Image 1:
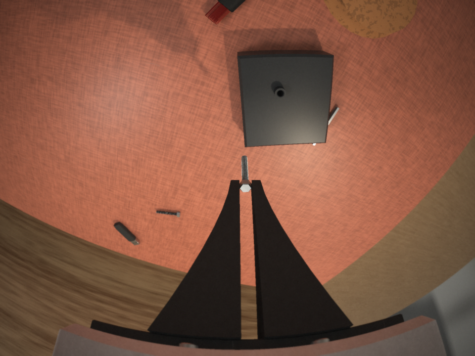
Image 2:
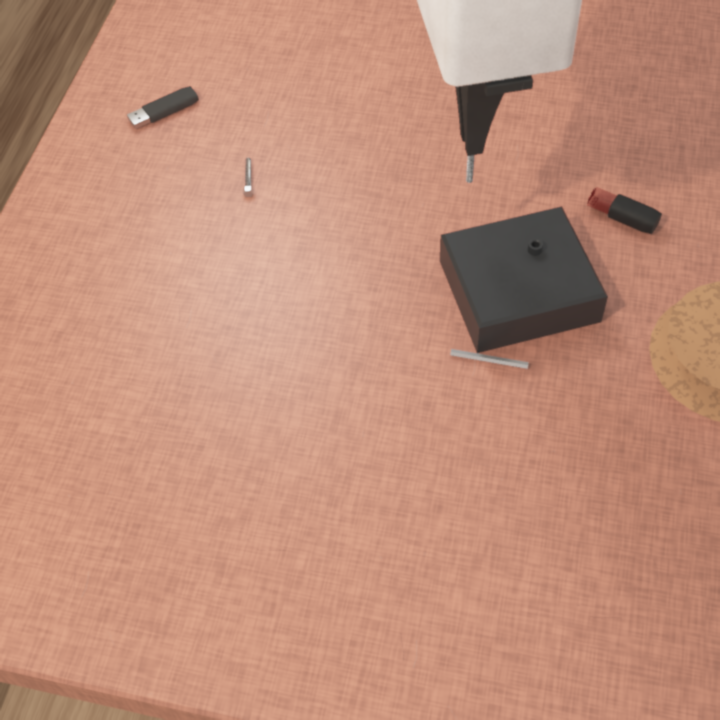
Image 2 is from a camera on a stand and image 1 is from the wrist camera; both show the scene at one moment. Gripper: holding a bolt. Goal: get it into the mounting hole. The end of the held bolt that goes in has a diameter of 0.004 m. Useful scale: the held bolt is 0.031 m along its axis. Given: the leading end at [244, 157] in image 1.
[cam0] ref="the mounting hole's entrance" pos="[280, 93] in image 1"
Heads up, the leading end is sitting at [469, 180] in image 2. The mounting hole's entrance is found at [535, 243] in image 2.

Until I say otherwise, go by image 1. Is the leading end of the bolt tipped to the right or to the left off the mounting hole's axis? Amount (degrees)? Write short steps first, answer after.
Leading end at [244, 157]
30 mm back along its center line: [245, 186]
If it were straight, that would be at [245, 186]
The difference has a component of 0.0 px to the right
At about 1.75 px/mm, that's 0.0 / 1.75 = 0.0 mm
Its back end leans asin(0.0 / 30) = 0° that way
Answer: 0°

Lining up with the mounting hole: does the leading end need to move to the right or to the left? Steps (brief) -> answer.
Leading end at [244, 157], mounting hole at [280, 93]
Gap along the axis ≈ 33.0 mm
Pushed straight in, it lands at [243, 134]
Its miss has a component of 46.0 px to the left
Scale that way ≈ 1.32 px/mm
Offset = 46.0 / 1.32 = 34.8 mm
Answer: right

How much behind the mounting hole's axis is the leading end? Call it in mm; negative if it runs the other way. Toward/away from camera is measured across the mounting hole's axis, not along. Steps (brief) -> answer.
Image 1: leading end at [244, 157], mounting hole at [280, 93]
Image 2: leading end at [469, 180], mounting hole at [535, 243]
Let g be the gap along the axis, d the offset away from image 1's camera, and s the offset to the right in image 1
s ≈ -34.8 mm
In image 1 it looks 25.6 mm out along the axis: 0.34 g + 0.9 d + 0.28 s = 25.6
In image 2 it looks 30.3 mm out along the axis: 0.65 g - 0.46 d - 0.61 s = 30.3
Solving: g = 32.9 mm, d = 26.8 mm
Answer: 26.8

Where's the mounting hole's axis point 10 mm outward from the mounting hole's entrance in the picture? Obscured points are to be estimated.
[282, 97]

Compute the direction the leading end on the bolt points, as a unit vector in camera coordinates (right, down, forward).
[0.00, -0.62, 0.78]

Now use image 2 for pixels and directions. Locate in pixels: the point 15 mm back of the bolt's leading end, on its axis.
[470, 162]

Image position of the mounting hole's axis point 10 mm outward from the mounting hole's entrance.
[537, 232]

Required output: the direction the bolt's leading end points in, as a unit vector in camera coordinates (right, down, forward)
[0.04, 0.56, 0.83]

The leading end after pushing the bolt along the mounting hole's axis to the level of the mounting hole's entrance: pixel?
[466, 219]
